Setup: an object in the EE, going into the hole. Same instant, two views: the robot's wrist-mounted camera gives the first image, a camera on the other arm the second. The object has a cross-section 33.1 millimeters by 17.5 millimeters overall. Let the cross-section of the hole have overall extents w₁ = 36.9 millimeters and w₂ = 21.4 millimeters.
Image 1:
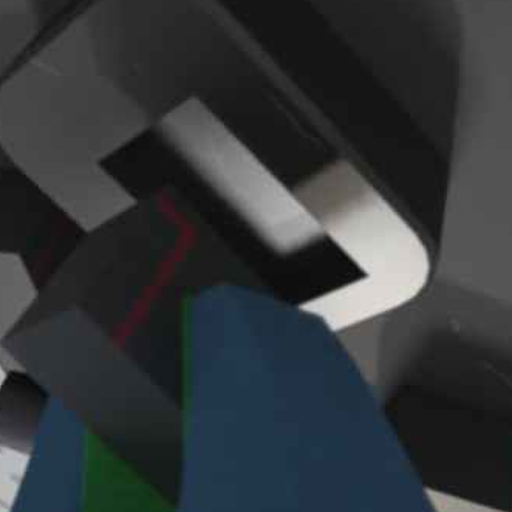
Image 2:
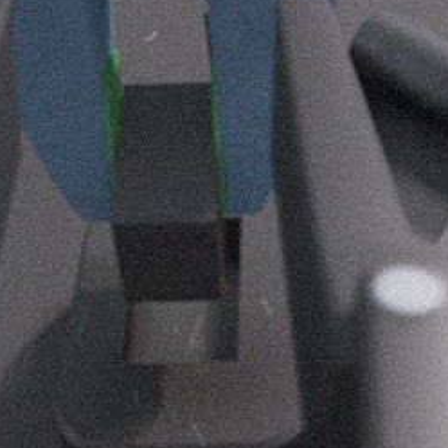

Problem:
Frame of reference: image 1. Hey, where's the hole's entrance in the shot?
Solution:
(232, 220)
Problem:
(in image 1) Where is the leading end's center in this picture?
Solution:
(212, 298)
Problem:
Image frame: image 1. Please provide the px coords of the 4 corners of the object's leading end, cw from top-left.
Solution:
(89, 230), (170, 182), (338, 363), (247, 392)
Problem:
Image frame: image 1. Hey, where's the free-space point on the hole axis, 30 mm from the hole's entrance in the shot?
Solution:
(161, 386)
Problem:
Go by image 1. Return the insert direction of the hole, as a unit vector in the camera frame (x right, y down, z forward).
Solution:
[0.29, -0.54, 0.79]
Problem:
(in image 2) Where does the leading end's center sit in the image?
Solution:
(177, 229)
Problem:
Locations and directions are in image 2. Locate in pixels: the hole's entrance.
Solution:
(185, 286)
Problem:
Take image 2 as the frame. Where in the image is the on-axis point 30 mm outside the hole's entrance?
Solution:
(165, 172)
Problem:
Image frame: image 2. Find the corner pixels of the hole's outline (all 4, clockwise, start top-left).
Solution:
(139, 220), (242, 216), (237, 361), (121, 364)
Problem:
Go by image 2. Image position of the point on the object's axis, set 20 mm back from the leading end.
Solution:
(167, 157)
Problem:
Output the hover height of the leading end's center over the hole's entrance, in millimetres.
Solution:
13.8 mm
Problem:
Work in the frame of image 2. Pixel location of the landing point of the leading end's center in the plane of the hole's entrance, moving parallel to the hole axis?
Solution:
(185, 279)
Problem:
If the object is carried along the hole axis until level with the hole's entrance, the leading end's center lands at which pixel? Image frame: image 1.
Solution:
(240, 228)
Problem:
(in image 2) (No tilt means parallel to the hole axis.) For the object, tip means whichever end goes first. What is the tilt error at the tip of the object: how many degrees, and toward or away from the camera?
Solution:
6° away from the camera
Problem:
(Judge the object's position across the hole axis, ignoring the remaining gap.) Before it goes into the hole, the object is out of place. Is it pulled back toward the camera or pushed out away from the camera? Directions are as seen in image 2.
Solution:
Pushed out
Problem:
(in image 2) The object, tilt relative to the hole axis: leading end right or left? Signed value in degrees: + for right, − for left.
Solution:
-1
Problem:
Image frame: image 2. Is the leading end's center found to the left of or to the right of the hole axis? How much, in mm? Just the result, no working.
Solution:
Right, 0.3 mm
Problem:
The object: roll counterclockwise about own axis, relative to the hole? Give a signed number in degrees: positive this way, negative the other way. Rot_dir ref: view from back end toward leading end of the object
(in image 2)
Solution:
1
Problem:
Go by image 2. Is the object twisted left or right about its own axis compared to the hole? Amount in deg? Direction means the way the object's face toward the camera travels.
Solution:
Right, 1 degree
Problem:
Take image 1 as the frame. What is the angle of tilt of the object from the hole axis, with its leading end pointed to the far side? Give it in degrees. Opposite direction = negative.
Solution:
1
